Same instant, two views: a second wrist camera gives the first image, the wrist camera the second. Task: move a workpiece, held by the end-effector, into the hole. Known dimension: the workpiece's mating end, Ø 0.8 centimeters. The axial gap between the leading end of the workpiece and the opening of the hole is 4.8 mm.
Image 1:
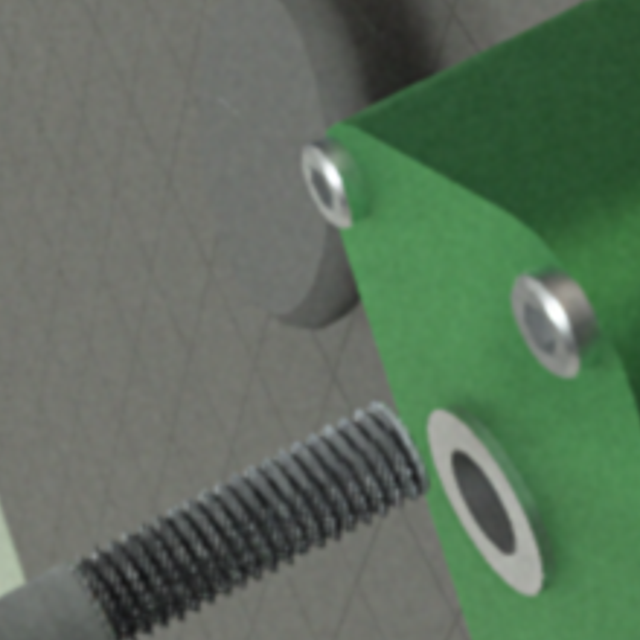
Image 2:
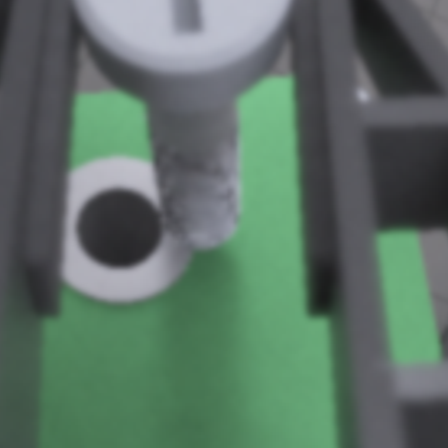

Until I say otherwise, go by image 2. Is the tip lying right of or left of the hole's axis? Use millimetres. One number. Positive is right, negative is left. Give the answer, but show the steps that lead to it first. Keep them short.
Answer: Tip at [200, 213], hole at [119, 228]
Gap along the axis ≈ 4.8 mm
Pushed straight in, it lands at [201, 228]
Its miss has a component of 81.3 px right
Scale that way ≈ 9.86 px/mm
Offset = 81.3 / 9.86 = 8.2 mm
So: 8.2
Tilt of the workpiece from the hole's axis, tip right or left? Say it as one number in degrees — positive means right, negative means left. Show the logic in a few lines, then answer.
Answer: Tip at [200, 213]
30 mm back along its center line: [190, 90]
If it were straight, that would be at [199, 89]
The difference has a component of 8.7 px left
At about 12.46 px/mm, that's 8.7 / 12.46 = 0.7 mm
Its rear end leans asin(0.7 / 30) = 1° that way, so its tip points right
So: 1
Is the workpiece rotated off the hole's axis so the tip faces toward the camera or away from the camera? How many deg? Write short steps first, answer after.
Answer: If it were straight, the workpiece would be seen about 19° from end-on
It's seen about 19° from end-on
Its rear end leans 19 - 19 = 0°
So: 0°
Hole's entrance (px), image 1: [483, 502]
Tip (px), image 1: [403, 446]
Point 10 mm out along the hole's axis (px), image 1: [364, 561]
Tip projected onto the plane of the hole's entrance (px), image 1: [461, 418]
